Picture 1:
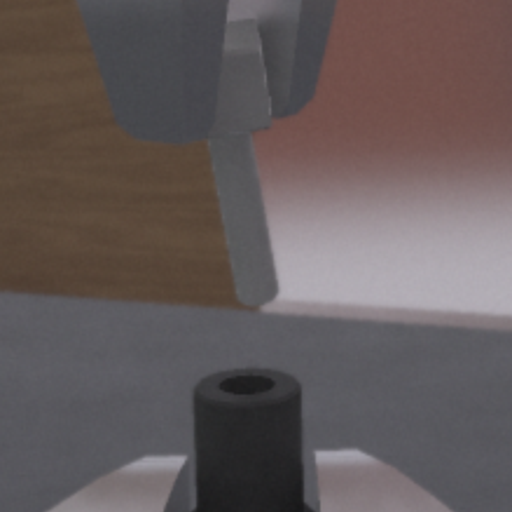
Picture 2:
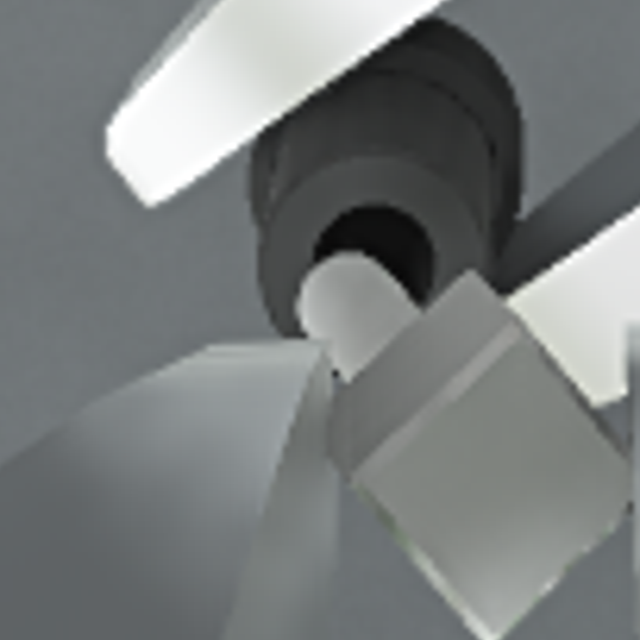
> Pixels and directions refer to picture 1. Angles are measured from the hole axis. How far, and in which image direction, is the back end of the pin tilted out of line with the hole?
8° to the left
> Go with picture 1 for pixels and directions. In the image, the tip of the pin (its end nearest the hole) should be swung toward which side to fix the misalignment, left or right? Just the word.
left
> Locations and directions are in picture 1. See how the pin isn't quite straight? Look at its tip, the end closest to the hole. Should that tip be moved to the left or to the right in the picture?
Left
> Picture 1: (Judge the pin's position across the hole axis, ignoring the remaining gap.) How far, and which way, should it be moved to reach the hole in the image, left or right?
1.6 mm left
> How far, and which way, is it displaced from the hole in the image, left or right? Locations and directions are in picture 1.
1.6 mm right
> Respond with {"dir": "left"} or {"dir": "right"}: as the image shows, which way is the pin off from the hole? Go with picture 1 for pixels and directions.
{"dir": "right"}
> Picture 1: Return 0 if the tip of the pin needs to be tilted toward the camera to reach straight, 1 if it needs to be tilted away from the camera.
0
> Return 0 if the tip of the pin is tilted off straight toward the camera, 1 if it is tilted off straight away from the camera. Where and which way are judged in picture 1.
1
